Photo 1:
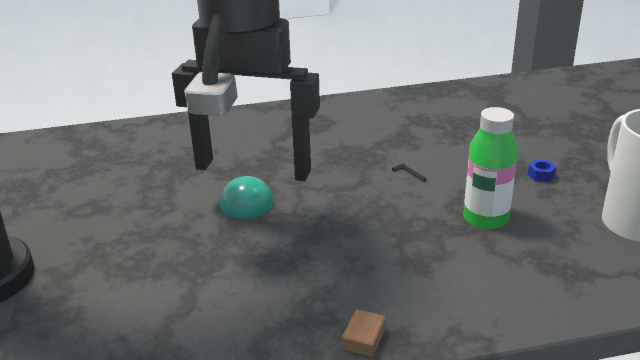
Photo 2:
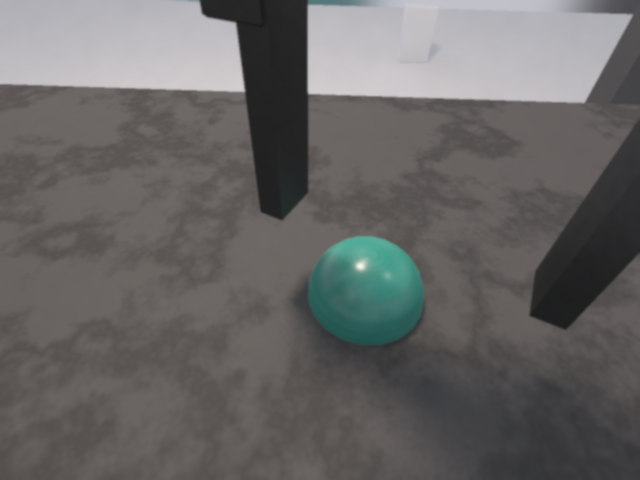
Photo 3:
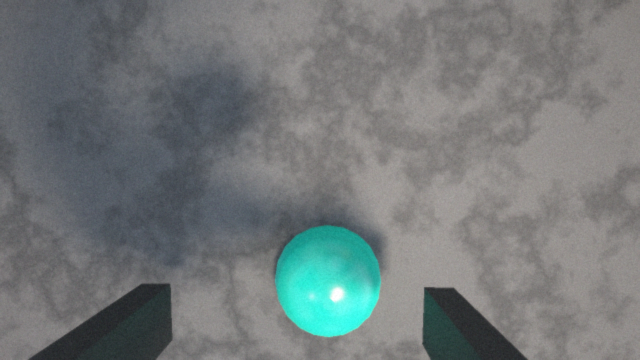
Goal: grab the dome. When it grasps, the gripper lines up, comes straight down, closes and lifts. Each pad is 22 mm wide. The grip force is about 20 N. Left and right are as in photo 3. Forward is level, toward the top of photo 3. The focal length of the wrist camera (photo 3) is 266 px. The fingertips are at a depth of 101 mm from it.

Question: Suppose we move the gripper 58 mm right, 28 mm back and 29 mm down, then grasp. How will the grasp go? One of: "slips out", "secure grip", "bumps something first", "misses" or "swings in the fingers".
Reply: bumps something first
